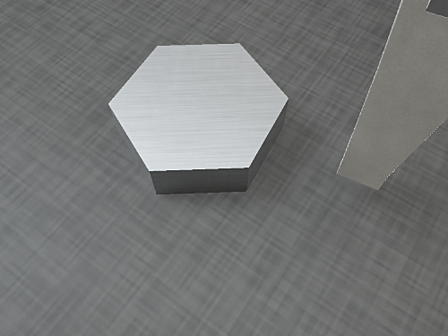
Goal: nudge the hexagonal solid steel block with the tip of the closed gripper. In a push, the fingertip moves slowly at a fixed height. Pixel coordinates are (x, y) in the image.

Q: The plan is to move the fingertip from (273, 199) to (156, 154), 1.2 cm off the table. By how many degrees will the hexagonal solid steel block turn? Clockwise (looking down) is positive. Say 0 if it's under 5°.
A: 41
